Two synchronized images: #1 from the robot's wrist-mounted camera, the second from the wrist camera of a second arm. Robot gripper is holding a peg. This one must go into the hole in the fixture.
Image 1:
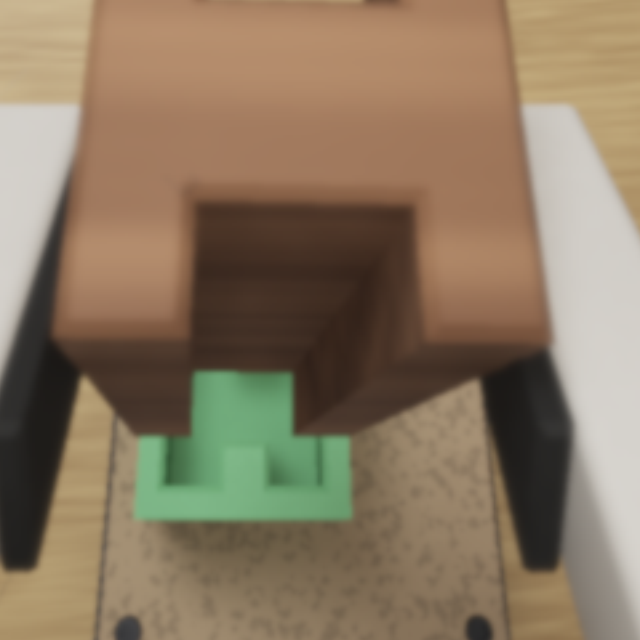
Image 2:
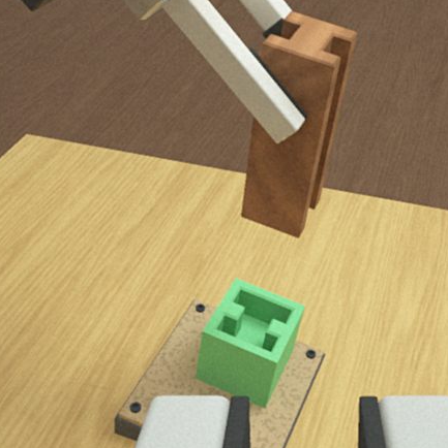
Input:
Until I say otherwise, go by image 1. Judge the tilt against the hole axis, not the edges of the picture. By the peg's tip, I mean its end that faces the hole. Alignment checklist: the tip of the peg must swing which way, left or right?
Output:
right
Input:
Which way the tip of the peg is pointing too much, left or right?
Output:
It points too much to the left.
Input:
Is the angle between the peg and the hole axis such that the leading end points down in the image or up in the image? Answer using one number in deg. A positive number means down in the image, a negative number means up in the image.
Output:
-1
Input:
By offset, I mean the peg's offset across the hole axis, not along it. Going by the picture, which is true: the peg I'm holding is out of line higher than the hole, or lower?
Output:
higher
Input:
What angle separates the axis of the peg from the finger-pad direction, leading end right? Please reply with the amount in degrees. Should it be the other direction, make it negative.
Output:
-4
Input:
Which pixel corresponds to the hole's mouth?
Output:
(245, 393)
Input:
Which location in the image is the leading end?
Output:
(244, 319)
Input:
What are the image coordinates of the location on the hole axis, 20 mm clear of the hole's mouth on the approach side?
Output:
(245, 379)
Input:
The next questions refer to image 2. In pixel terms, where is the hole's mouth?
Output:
(255, 318)
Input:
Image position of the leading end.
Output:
(281, 209)
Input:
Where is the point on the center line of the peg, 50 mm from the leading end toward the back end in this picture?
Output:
(298, 108)
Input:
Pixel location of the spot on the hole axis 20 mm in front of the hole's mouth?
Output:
(261, 289)
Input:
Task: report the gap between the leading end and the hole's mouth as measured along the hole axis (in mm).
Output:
68.8 mm
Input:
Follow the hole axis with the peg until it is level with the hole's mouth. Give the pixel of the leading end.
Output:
(257, 318)
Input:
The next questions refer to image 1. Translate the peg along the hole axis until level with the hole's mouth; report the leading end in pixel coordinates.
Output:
(243, 388)
